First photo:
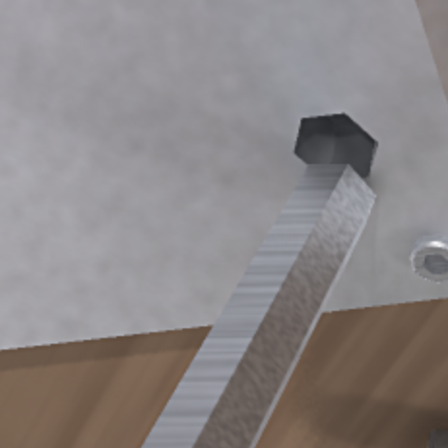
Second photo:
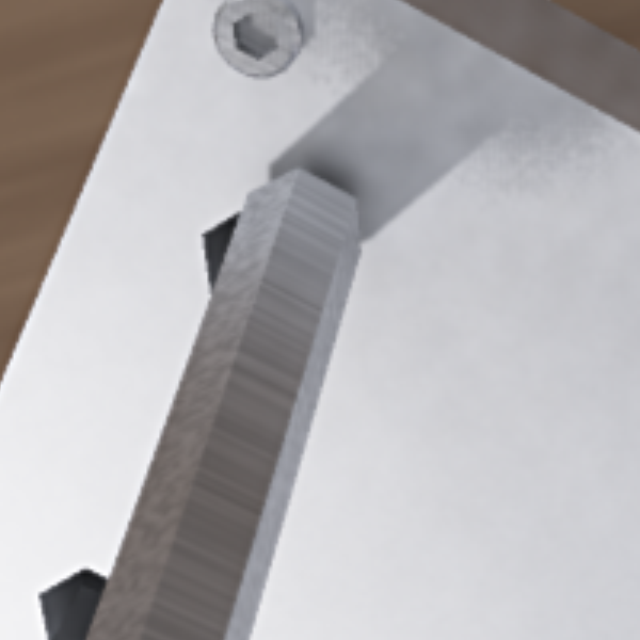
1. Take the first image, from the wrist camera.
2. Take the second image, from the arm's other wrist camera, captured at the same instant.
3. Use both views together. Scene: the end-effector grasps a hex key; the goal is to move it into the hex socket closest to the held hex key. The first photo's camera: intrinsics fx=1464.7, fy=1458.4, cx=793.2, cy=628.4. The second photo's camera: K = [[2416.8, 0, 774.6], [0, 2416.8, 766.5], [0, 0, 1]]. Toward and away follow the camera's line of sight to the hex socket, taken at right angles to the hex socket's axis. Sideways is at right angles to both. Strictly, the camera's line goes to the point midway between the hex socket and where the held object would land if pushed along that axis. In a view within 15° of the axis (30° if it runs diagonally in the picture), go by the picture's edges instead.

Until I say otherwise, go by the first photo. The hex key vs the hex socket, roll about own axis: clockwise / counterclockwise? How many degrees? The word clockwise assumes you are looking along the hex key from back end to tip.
3.2° clockwise

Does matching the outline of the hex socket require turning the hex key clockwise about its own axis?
No

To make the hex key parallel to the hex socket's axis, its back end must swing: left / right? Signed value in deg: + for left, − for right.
-9.1

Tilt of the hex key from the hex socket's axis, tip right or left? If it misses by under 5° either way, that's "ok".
Right

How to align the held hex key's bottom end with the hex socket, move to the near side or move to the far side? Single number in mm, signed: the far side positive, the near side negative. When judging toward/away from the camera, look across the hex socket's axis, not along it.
-4.4

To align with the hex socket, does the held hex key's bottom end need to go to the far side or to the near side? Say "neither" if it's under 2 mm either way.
Near side

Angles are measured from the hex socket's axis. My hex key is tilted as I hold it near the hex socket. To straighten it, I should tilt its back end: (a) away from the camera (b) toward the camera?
a

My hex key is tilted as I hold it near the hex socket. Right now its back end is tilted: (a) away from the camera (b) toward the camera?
b

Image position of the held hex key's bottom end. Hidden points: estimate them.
(338, 194)

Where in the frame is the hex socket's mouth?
(336, 148)

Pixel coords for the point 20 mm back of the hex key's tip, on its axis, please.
(277, 305)

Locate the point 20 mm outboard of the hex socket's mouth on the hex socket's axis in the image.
(309, 291)

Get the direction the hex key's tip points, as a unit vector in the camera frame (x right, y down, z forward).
[0.03, -0.69, 0.73]

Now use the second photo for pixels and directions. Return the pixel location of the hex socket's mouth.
(262, 265)

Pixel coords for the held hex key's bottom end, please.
(306, 218)

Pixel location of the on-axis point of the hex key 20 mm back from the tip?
(243, 412)

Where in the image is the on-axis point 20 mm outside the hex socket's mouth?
(189, 396)

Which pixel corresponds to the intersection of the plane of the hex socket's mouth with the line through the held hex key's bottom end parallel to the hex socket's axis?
(308, 214)

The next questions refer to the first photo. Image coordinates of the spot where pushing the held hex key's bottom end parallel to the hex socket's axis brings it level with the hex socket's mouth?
(339, 188)
